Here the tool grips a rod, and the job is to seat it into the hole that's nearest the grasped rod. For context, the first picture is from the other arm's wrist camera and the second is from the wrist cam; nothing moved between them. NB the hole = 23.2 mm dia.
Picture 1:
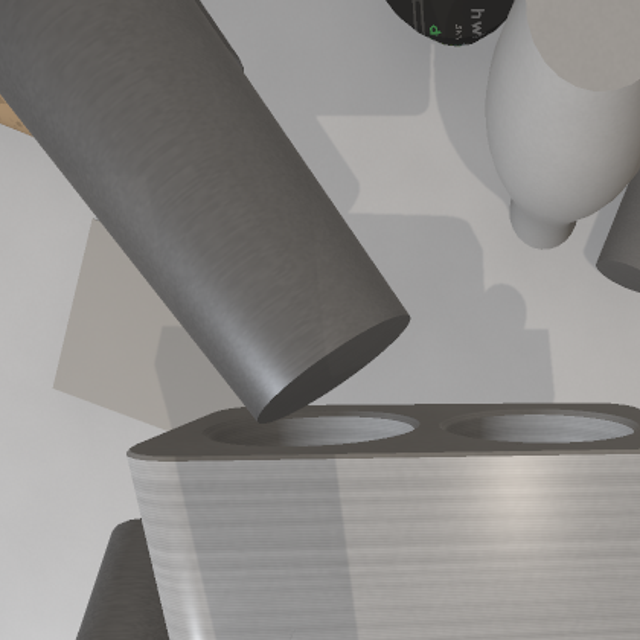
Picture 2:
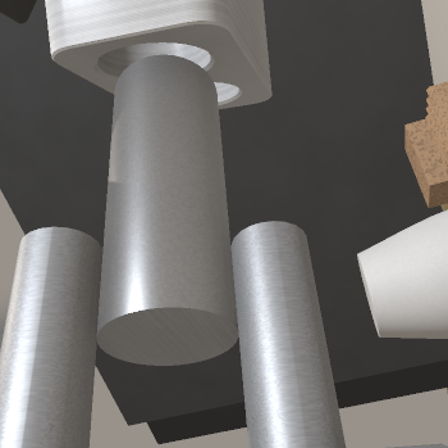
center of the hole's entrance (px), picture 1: [316, 425]
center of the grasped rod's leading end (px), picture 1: [336, 370]
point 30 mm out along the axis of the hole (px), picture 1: [281, 126]
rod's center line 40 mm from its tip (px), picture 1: [87, 31]
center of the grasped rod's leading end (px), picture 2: [166, 98]
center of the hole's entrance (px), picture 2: [155, 65]
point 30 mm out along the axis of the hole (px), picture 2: [170, 211]
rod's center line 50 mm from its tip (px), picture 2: [168, 311]
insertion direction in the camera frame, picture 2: [-0.10, -0.99, -0.04]
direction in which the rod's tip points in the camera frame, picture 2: [-0.08, -0.84, 0.54]
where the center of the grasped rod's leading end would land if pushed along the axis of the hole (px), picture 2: [163, 69]
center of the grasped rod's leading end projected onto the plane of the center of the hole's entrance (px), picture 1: [341, 424]
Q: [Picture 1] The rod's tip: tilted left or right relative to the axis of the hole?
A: right
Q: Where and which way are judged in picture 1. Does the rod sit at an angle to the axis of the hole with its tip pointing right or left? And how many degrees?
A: right, 31 deg
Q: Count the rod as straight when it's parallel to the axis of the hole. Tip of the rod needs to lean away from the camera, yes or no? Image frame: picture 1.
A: Yes
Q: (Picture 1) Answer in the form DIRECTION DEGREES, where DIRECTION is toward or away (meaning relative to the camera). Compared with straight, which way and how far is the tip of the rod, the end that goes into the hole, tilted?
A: toward 16
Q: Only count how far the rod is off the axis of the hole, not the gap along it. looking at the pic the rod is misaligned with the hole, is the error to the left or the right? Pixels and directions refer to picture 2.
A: to the right
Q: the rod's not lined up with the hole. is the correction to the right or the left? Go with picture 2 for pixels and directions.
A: to the left
